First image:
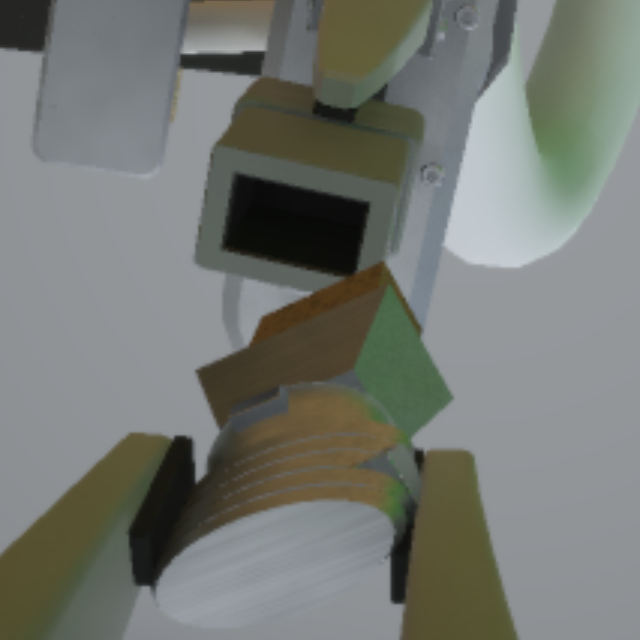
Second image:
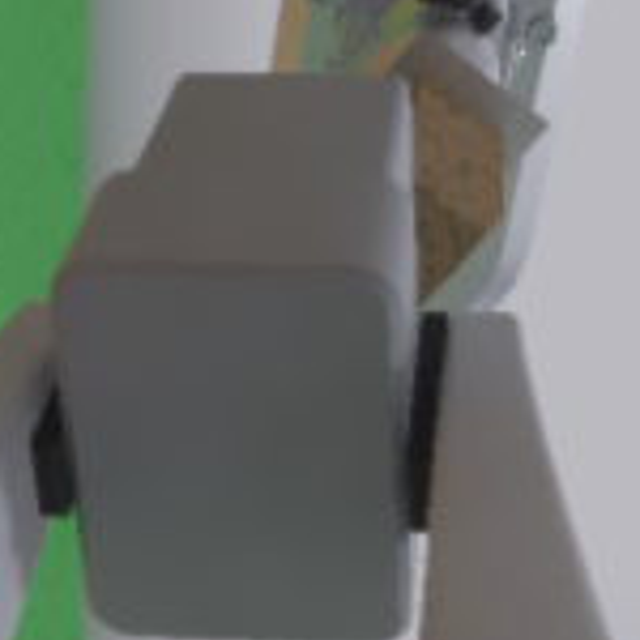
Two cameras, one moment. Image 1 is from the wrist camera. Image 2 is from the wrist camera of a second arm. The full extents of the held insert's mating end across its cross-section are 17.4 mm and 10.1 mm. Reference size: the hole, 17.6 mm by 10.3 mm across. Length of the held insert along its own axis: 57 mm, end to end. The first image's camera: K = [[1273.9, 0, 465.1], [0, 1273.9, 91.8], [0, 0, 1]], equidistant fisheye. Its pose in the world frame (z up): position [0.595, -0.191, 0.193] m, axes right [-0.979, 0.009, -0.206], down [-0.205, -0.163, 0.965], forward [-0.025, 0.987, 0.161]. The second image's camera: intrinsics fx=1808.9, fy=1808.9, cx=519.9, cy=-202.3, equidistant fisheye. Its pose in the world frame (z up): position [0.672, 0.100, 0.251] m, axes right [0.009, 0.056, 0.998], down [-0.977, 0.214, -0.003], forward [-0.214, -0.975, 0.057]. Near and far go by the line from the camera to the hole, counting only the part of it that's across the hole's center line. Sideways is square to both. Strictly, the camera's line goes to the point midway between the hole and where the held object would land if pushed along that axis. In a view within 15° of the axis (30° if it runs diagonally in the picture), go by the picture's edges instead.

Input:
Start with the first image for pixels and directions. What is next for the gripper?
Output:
Turn the held insert 38.9 deg clockwise, as seen from its rear end. Move the held insert 9.9 mm left and 5.2 mm to the near side. Then push it straight in.

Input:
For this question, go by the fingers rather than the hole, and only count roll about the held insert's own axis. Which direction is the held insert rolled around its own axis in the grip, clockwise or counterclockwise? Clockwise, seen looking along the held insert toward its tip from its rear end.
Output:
Counterclockwise

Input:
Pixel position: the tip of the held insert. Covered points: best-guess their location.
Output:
(343, 315)

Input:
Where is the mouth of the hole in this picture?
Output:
(294, 226)

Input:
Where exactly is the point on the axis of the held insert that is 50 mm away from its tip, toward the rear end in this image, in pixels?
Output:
(283, 524)

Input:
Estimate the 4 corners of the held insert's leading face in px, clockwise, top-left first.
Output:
(276, 310), (379, 262), (411, 320), (308, 366)

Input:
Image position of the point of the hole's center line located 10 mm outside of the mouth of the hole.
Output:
(282, 251)

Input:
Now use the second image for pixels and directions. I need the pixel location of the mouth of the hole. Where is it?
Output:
(298, 221)

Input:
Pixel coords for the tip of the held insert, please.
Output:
(393, 266)

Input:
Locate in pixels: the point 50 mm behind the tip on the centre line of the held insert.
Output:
(422, 61)

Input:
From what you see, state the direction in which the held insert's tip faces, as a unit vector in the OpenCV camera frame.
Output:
[0.00, 0.21, -0.98]

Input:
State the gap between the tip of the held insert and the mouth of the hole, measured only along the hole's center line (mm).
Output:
10.1 mm

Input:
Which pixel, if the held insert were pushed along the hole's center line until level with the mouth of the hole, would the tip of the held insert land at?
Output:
(385, 322)

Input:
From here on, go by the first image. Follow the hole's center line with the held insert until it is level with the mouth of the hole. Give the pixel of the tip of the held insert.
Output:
(351, 286)
